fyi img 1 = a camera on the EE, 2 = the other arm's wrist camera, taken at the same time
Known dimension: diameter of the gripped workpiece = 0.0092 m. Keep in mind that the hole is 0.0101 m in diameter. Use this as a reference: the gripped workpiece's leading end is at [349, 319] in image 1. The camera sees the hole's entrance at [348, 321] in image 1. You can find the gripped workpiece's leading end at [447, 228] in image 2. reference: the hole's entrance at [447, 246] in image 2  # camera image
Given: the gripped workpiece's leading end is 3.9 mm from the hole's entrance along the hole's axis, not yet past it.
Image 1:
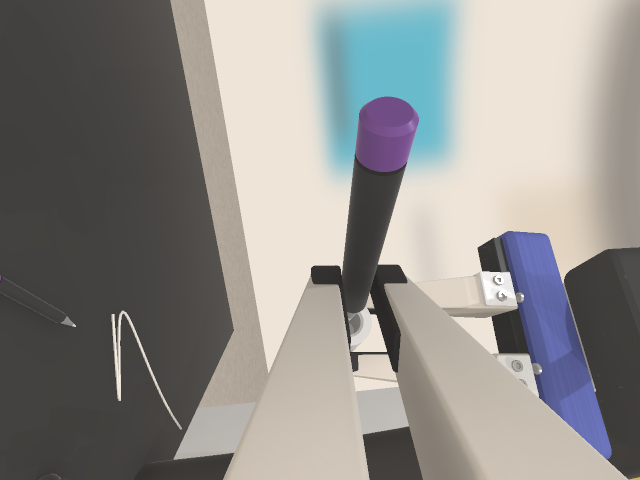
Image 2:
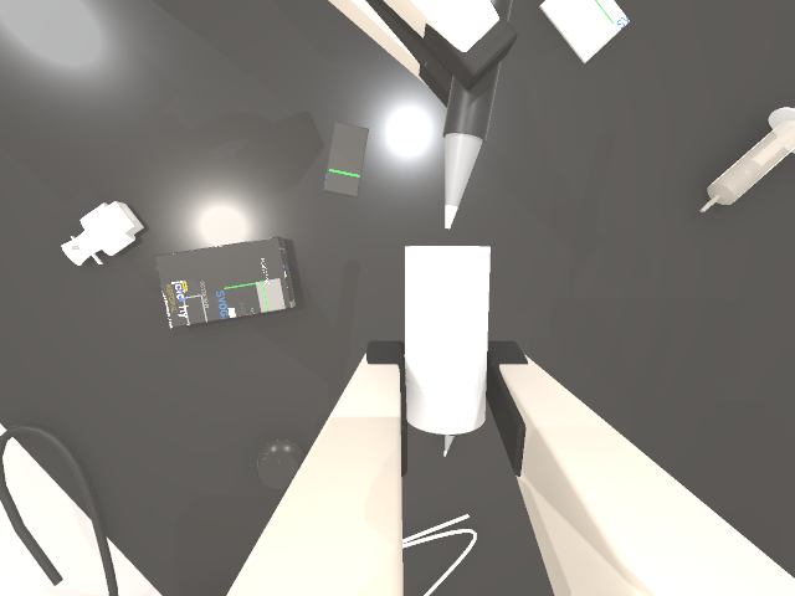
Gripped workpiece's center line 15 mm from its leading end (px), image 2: [460, 158]
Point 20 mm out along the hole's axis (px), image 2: [448, 152]
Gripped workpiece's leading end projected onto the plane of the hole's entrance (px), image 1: [348, 321]
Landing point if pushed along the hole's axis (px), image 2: [447, 246]
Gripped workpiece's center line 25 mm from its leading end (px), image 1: [354, 293]
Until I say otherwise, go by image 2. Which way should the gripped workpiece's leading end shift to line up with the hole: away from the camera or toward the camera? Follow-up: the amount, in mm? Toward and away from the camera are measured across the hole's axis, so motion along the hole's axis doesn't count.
0 mm
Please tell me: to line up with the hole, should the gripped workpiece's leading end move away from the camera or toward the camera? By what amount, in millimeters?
0 mm
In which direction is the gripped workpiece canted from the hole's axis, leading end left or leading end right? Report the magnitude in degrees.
9 deg left
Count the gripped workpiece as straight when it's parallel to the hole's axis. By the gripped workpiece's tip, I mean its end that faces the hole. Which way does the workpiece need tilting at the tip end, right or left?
Right
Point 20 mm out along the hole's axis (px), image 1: [352, 311]
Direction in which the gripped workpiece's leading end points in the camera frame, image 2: [-0.17, 0.98, 0.14]
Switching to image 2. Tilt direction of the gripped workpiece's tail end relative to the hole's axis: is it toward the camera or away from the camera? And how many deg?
1 deg away
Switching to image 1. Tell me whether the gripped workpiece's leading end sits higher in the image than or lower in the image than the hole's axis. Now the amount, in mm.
0 mm
